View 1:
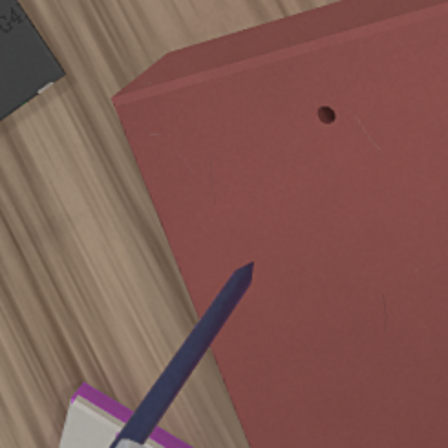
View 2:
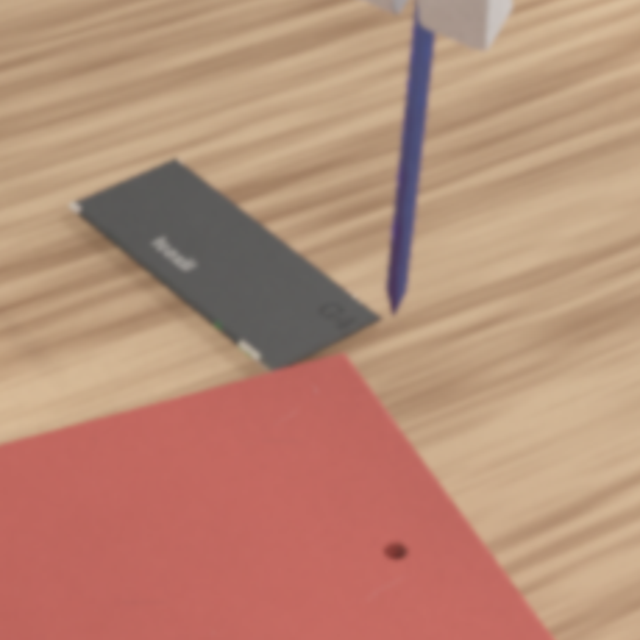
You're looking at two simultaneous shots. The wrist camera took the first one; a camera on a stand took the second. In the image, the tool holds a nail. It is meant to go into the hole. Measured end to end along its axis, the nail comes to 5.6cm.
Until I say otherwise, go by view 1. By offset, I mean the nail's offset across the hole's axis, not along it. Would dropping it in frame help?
No
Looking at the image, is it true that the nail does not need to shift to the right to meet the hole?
Yes
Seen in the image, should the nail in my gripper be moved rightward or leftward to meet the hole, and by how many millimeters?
Leftward, 2 mm
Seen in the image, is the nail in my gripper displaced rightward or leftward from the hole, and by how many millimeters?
Rightward, 2 mm
